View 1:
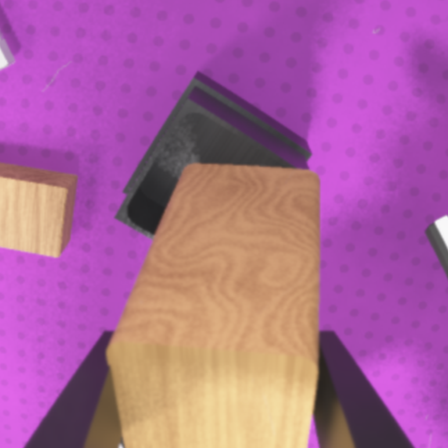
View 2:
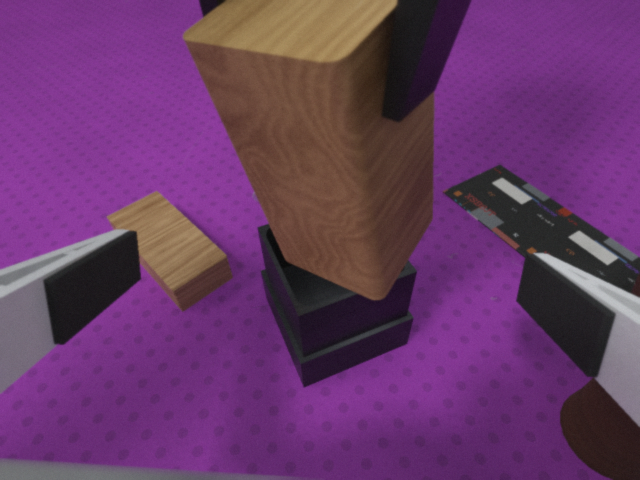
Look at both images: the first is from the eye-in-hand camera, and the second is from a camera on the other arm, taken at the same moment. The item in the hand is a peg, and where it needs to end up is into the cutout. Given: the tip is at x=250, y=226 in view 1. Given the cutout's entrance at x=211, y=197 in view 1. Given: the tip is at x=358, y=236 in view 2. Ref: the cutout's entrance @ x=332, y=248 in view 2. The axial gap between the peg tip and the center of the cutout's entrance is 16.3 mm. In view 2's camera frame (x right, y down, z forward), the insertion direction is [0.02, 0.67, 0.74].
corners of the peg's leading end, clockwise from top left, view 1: x=182, y=163, x=321, y=170, x=311, y=284, x=188, y=275
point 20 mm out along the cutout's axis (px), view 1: x=207, y=219
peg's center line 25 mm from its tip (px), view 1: x=240, y=274
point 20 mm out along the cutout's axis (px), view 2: x=332, y=209
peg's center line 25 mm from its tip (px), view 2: x=346, y=182
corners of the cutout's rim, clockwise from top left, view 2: x=262, y=228, x=357, y=198, x=410, y=269, x=301, y=310
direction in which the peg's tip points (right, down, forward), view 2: [0.19, 0.60, 0.78]
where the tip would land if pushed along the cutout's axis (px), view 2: x=356, y=267
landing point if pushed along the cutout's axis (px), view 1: x=250, y=207

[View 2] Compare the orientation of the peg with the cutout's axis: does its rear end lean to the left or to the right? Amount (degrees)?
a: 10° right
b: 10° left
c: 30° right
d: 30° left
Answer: b

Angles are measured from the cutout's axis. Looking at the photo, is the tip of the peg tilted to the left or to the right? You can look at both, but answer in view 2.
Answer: To the right.

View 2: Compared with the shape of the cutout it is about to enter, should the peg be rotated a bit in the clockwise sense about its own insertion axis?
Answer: Yes

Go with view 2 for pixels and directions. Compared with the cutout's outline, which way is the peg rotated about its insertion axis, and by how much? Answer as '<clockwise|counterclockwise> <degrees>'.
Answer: counterclockwise 33

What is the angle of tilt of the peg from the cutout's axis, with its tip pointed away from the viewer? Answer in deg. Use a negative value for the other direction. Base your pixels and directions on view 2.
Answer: 5

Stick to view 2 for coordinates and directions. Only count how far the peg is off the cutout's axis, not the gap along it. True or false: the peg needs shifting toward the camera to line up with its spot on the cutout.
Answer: False

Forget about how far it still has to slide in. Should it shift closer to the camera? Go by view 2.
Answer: No

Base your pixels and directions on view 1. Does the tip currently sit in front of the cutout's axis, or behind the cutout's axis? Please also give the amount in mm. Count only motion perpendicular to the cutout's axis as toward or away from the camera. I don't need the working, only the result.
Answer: 2 mm behind

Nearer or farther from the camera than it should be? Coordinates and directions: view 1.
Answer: farther

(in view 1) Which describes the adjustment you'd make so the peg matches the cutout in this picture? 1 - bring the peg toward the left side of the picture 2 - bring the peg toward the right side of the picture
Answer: 1
